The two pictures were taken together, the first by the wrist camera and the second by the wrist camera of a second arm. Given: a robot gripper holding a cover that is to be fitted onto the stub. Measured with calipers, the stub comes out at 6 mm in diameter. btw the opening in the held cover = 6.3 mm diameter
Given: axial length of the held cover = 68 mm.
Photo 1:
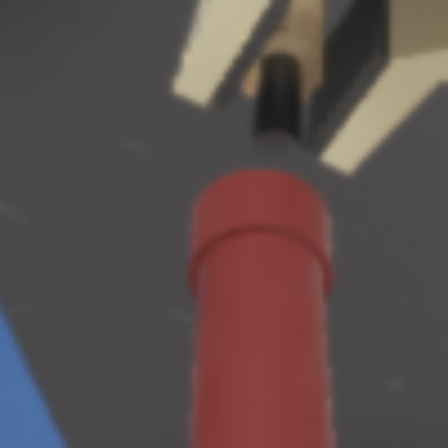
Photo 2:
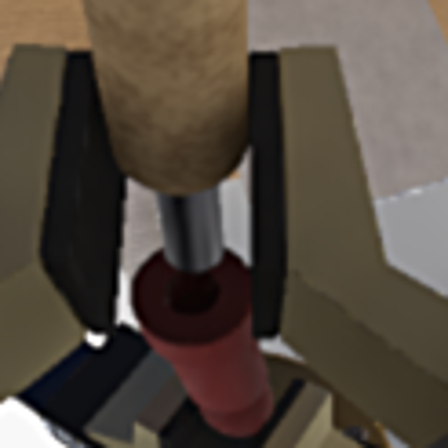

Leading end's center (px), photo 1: [260, 221]
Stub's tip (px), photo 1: [275, 153]
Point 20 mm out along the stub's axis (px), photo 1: [268, 263]
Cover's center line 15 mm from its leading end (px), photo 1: [260, 326]
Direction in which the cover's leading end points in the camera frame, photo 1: [-0.04, -0.59, 0.81]
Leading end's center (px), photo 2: [191, 291]
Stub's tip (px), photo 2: [193, 246]
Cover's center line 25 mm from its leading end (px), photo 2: [216, 354]
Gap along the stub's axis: 13.0 mm
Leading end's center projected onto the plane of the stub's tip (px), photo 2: [184, 241]
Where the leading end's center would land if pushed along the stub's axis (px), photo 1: [265, 153]
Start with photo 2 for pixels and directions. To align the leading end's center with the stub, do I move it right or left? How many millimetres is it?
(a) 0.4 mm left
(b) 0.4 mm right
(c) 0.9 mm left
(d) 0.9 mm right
d
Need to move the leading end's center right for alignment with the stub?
Yes
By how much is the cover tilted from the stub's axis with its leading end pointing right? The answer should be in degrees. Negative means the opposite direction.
-5
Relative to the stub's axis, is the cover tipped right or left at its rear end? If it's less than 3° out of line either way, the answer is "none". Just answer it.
Right
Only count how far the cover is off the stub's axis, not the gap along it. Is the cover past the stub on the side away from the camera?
Yes
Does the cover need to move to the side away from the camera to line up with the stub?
No
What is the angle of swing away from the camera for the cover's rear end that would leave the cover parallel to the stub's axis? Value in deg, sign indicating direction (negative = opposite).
-2
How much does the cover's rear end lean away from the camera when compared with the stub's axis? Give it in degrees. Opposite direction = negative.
2
